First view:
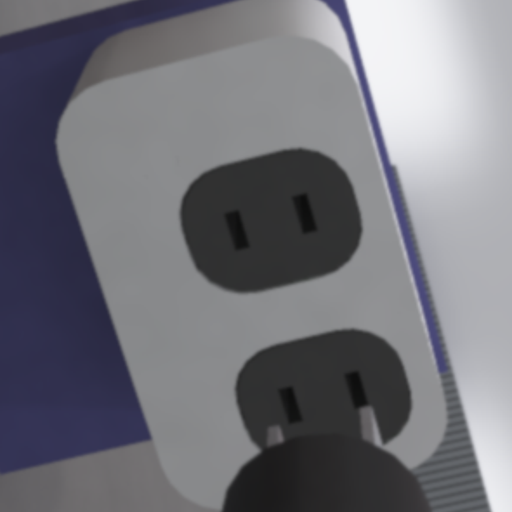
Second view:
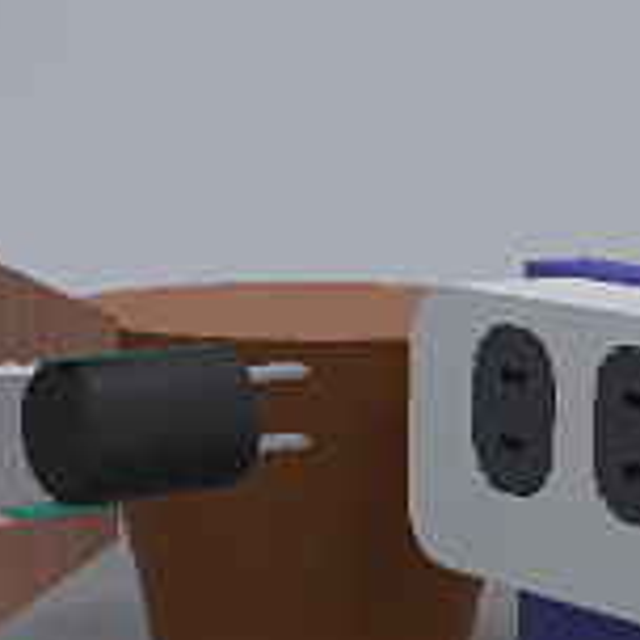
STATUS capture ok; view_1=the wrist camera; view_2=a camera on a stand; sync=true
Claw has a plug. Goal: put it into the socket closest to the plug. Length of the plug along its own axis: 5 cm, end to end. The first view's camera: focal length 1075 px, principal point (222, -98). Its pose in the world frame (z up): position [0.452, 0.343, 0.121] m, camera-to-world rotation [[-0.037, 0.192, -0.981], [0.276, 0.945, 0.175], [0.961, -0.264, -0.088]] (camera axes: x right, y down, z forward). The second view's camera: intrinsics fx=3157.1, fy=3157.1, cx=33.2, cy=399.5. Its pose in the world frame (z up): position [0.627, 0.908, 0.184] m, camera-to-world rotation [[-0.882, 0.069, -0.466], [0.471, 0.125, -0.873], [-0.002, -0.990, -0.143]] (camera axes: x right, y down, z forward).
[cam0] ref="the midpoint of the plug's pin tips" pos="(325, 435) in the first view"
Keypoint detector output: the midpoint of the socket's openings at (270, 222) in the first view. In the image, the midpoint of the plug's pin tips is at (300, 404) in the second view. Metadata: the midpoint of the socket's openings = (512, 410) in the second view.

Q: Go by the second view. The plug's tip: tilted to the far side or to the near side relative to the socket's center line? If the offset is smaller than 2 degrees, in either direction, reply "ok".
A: ok
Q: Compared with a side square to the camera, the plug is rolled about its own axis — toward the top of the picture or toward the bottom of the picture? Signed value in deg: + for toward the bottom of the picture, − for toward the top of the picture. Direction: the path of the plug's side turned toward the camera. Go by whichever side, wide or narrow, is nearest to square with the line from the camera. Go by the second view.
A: 11
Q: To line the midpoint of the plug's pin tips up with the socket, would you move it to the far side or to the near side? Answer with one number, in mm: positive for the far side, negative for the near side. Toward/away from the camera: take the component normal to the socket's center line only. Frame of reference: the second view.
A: 7
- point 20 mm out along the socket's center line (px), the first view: (271, 281)
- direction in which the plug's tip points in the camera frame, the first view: [0.07, -0.20, 0.98]
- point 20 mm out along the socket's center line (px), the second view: (424, 418)
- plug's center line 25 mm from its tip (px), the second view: (180, 418)
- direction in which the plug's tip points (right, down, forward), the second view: [0.88, -0.10, 0.46]
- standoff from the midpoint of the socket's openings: 51 mm
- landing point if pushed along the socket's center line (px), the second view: (532, 384)
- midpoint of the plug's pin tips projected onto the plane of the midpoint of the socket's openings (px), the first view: (309, 244)
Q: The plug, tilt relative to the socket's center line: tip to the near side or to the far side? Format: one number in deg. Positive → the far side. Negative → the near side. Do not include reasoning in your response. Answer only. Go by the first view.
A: 0
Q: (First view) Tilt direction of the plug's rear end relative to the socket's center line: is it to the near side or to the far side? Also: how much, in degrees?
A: 0 degrees
